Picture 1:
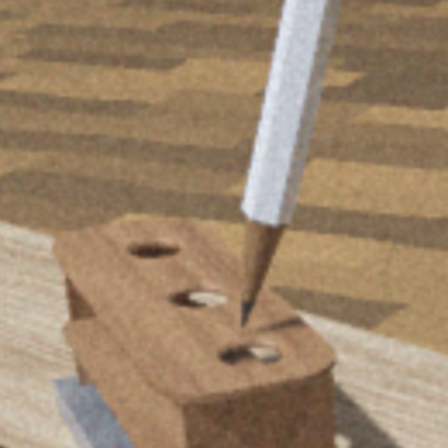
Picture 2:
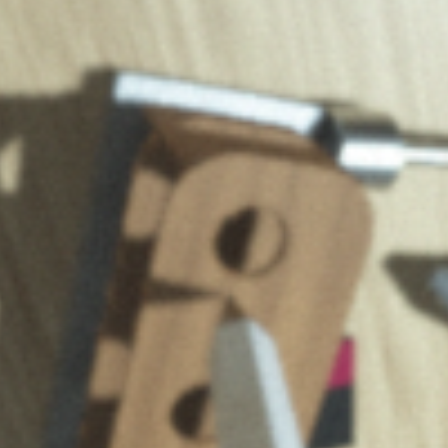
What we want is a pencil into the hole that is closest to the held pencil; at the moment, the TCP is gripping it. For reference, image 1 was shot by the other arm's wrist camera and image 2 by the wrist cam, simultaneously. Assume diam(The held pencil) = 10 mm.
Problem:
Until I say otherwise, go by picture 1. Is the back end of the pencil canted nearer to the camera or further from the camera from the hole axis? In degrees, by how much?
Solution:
0°
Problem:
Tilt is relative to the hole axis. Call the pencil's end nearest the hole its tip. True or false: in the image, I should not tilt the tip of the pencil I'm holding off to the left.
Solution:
True
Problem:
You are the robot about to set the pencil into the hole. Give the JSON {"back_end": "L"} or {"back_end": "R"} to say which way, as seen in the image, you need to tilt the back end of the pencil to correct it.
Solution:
{"back_end": "L"}
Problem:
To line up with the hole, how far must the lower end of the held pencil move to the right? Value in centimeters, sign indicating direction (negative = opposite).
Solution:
+0.1
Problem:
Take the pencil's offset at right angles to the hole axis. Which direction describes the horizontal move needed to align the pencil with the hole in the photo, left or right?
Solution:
Right
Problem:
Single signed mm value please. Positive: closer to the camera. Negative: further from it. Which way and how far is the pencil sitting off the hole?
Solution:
-10
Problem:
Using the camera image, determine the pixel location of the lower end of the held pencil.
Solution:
(243,326)
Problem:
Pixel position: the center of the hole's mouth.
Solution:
(251,352)
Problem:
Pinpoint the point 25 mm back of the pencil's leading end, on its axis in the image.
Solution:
(268,208)
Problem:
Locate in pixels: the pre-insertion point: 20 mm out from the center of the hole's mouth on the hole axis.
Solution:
(245,256)
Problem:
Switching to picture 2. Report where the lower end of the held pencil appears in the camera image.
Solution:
(229,298)
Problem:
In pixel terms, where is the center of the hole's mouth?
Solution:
(250,243)
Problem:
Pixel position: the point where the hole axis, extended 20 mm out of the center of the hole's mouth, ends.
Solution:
(290,293)
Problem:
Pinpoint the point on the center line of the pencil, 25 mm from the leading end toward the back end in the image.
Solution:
(240,352)
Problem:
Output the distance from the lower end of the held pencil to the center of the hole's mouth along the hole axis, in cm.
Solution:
0.2 cm
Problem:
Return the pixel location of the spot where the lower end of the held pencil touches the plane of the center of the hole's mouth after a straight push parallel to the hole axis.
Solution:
(226,294)
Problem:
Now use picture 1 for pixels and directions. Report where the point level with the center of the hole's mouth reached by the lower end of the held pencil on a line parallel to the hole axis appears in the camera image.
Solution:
(243,333)
